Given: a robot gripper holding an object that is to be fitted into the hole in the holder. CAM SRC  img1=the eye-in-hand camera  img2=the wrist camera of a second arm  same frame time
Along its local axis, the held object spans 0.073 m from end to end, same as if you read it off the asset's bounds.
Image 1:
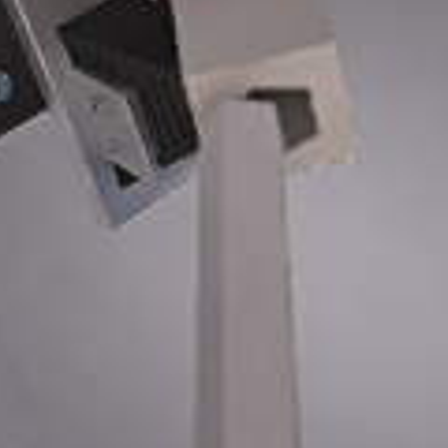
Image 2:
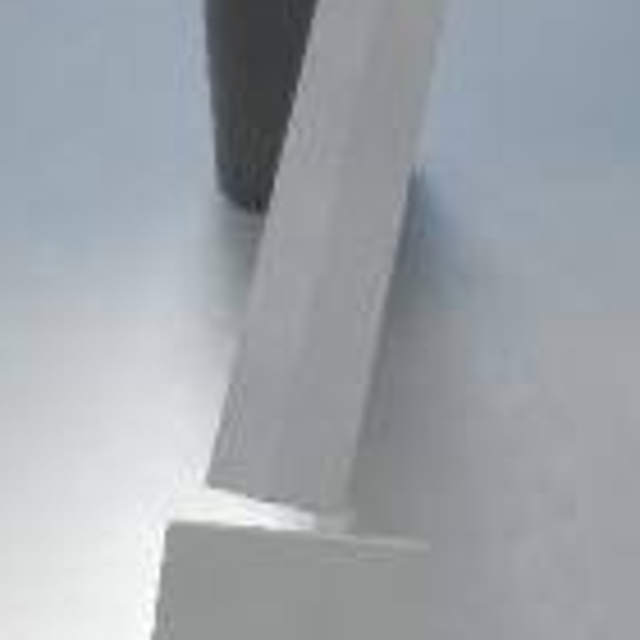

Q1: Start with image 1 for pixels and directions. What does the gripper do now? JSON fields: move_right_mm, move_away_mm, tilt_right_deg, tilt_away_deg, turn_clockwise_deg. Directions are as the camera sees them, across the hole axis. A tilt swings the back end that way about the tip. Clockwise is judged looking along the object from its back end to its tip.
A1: {"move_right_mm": 3.4, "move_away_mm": 2.0, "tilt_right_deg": 7, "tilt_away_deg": -7, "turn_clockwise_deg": -1}
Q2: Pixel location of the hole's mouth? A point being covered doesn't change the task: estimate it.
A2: [275, 121]
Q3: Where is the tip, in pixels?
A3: [243, 127]
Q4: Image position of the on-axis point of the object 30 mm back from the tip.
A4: [249, 381]
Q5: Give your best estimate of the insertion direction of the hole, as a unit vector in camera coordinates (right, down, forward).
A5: [-0.19, -0.46, 0.87]
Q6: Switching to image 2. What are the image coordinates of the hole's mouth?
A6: [303, 548]
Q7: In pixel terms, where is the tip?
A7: [273, 502]
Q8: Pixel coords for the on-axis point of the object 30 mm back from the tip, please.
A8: [370, 67]
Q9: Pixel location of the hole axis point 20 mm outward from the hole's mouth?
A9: [332, 257]
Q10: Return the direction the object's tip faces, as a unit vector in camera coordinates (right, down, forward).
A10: [-0.21, 0.93, -0.29]
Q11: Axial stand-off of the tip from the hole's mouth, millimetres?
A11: 2 mm
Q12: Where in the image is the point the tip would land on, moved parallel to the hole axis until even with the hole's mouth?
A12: [270, 537]
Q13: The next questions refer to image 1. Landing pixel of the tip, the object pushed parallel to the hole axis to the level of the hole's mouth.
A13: [240, 114]
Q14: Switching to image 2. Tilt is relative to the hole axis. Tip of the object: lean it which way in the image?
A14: Right
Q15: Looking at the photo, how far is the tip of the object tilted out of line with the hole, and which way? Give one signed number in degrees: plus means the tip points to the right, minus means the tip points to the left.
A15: -7°
